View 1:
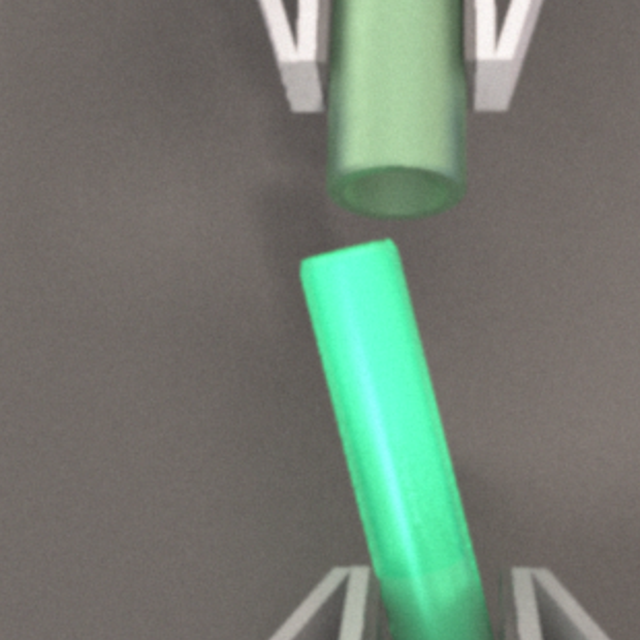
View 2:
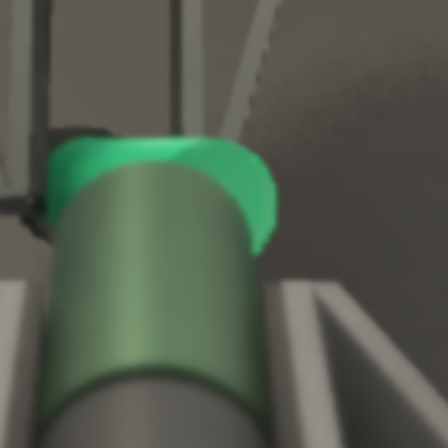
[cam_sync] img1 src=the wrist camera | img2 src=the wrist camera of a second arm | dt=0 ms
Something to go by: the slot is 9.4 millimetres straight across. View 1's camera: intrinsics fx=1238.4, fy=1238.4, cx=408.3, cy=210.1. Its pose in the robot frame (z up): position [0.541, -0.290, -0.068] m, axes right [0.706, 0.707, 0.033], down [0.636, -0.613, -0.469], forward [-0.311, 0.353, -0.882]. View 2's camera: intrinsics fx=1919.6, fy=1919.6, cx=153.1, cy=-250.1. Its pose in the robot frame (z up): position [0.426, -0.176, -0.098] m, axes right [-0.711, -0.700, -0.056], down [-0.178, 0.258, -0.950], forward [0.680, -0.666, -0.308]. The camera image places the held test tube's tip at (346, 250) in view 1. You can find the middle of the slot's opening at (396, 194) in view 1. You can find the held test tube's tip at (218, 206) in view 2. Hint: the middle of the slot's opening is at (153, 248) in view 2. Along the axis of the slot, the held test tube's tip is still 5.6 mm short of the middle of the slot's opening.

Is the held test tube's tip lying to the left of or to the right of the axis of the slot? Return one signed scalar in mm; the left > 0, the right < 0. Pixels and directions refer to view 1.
4.4
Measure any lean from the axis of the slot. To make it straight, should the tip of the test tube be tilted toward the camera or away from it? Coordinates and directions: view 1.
The tip should be tilted 24° away from the camera.
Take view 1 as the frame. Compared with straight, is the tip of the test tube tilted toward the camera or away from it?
The tip is tilted 24° toward the camera.
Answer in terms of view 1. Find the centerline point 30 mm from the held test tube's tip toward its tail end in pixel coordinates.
(427, 575)
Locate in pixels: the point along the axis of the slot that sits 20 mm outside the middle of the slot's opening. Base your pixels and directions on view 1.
(393, 409)
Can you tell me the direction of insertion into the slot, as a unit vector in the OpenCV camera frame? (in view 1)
[0.01, -0.91, 0.40]
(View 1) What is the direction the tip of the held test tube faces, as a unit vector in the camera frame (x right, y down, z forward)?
[-0.24, -0.97, -0.02]
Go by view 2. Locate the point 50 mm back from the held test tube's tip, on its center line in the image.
(71, 186)
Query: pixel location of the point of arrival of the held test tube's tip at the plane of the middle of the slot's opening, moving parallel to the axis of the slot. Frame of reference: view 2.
(221, 246)
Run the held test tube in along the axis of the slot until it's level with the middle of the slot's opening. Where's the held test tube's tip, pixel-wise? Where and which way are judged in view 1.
(347, 193)
